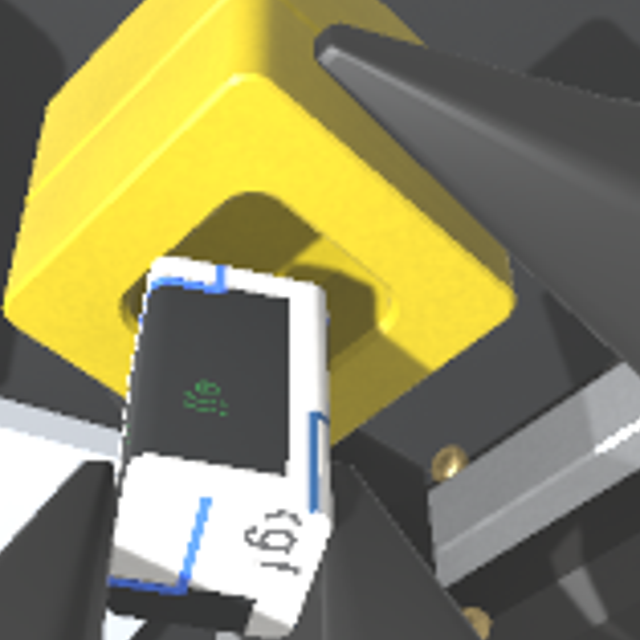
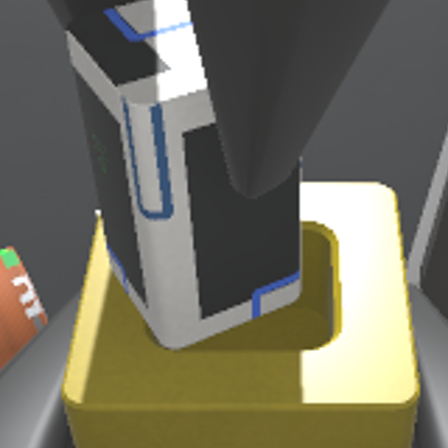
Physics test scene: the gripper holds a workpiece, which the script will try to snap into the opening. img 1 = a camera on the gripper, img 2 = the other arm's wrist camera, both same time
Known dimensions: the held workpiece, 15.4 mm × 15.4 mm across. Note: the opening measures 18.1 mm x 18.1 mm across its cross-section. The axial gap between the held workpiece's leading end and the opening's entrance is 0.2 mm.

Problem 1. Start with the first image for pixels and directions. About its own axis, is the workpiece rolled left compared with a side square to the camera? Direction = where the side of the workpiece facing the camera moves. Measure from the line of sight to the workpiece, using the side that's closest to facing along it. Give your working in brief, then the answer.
Across its tip, its midline runs from (139, 321) to (309, 352)
Square to the camera, that would run from (138, 331) to (311, 342)
So it's rolled about 9° right
Final answer: no

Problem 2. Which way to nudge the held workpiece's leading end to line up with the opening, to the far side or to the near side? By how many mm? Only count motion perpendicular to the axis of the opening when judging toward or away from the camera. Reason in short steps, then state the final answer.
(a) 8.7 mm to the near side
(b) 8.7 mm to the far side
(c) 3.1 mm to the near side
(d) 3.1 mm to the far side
The first image: tip at (225, 337), opening at (259, 310)
The second image: tip at (203, 278), opening at (245, 280)
Let g be the gap along the axis, d the offset away from the first image's camera, and s the offset to the right in the first image
s ≈ -2.9 mm
In the first image it looks 2.5 mm out along the axis: 0.63 g + 0.78 d + 0.01 s = 2.5
In the second image it looks 0.4 mm out along the axis: 0.73 g - 0.41 d - 0.55 s = 0.4
Solving: g = 0.1 mm, d = 3.1 mm
Final answer: c

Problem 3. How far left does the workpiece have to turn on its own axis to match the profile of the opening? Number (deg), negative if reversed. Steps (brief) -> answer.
Across its tip, its midline runs from (139, 321) to (309, 352)
Matched to the opening, that would run from (158, 289) to (288, 382)
So it's rolled about 30° left
Final answer: -30

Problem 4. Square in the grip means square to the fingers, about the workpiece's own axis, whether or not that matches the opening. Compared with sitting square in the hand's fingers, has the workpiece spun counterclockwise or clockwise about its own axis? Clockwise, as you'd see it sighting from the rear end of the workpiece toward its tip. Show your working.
Across its tip, its midline runs from (139, 321) to (309, 352)
Square in the fingers, that would run from (139, 335) to (312, 338)
So it's rolled about 13° clockwise
Final answer: clockwise

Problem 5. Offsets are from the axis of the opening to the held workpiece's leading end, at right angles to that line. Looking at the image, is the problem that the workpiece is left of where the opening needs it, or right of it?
It's left of it.

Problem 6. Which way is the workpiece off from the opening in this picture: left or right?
left

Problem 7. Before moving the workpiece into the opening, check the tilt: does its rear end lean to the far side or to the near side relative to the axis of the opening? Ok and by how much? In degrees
0°
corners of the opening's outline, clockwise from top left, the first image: (113, 312), (253, 185), (405, 308), (265, 416)
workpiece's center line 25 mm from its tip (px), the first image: (214, 548)
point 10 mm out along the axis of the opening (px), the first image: (257, 387)
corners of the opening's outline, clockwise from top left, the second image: (165, 223), (331, 223), (336, 345), (148, 345)
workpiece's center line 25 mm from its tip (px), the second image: (183, 59)
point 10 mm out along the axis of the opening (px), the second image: (241, 204)
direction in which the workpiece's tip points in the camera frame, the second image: [0.00, 0.69, 0.73]
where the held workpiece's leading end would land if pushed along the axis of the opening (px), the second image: (204, 279)
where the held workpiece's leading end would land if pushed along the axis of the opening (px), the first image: (225, 336)

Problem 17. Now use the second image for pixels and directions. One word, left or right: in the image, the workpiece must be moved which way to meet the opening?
right

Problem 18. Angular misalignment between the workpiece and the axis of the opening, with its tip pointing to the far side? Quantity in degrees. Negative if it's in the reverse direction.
0
